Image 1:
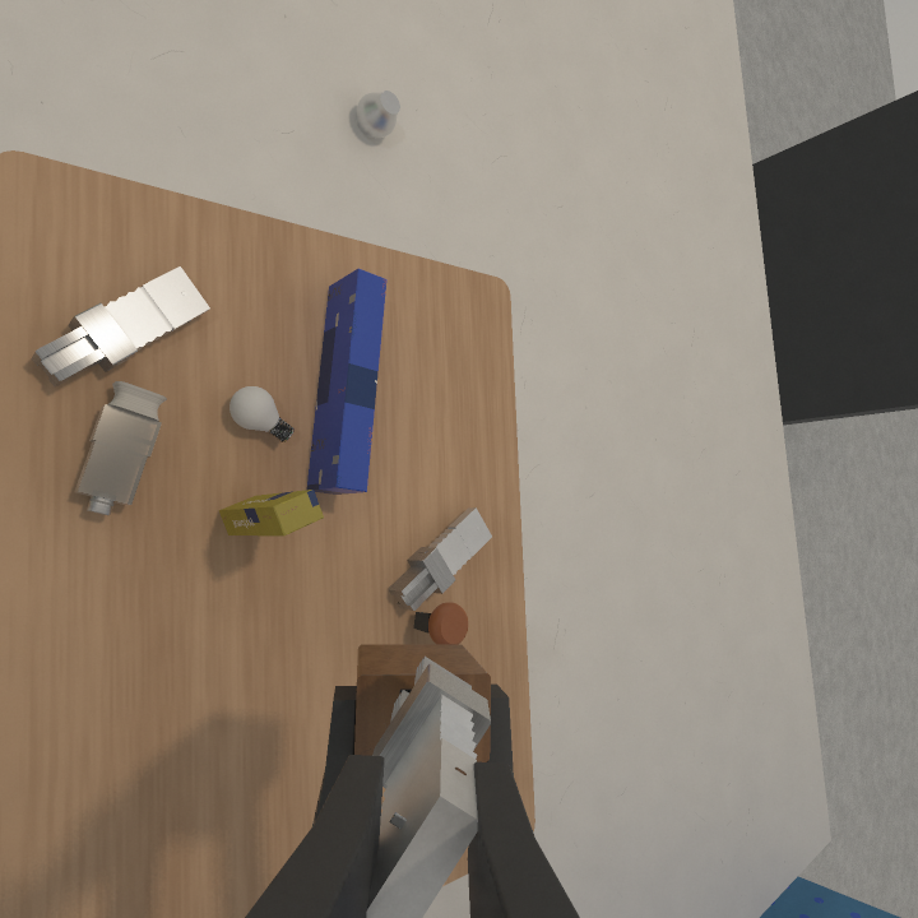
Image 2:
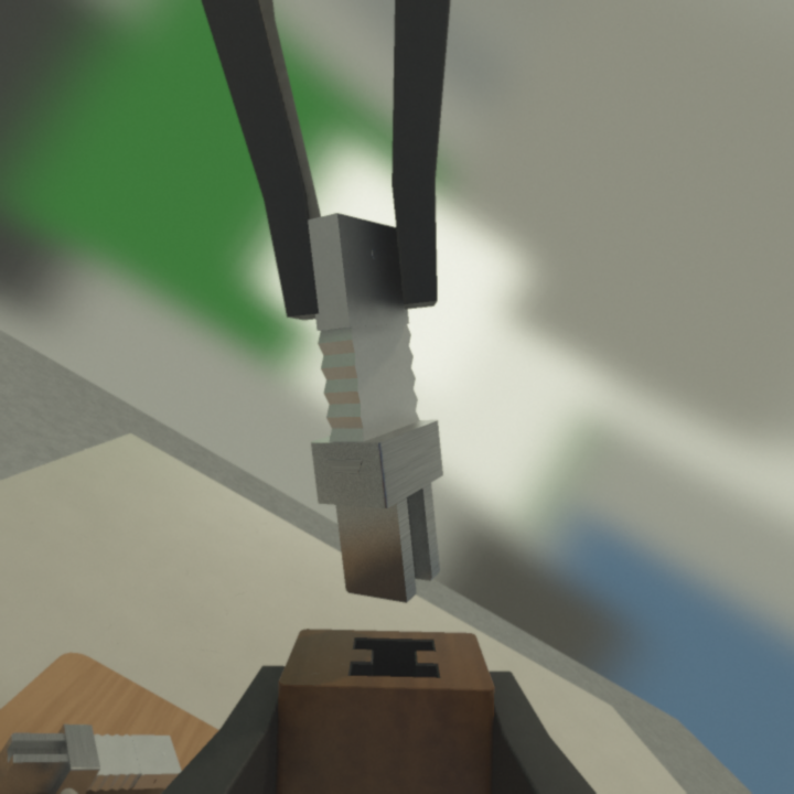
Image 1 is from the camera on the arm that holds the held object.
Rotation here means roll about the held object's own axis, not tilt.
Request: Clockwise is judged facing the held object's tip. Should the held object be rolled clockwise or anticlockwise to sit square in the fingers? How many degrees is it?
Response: clockwise, 29°

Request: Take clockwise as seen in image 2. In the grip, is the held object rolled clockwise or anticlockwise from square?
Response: clockwise
